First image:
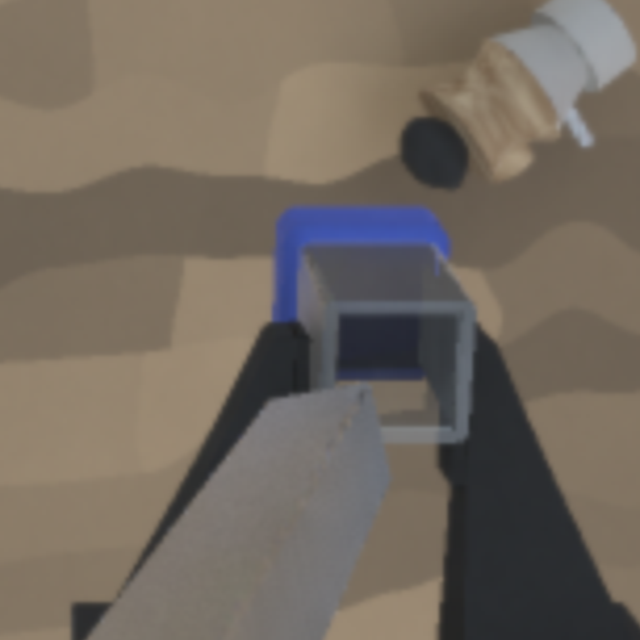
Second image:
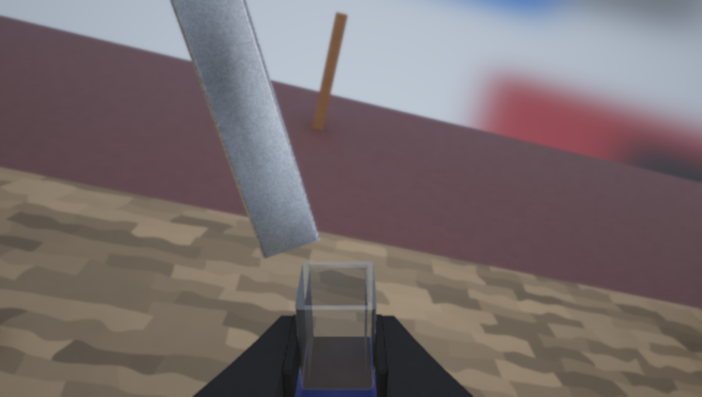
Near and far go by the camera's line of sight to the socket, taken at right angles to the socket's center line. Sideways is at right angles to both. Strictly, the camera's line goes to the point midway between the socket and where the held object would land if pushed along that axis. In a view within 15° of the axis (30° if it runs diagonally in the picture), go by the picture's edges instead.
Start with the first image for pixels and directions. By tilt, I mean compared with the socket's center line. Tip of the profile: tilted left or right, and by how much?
Right by 10°
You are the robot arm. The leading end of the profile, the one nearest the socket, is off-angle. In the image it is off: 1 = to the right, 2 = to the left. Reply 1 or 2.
1
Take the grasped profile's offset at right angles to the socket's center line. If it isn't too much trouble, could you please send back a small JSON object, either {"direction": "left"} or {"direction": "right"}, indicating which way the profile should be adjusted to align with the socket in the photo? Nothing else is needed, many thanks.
{"direction": "right"}
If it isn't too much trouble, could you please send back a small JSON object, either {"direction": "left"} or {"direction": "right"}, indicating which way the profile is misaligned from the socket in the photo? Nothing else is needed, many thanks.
{"direction": "left"}
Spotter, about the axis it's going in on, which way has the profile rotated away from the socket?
Counterclockwise
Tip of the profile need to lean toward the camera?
Yes
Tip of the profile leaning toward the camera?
No
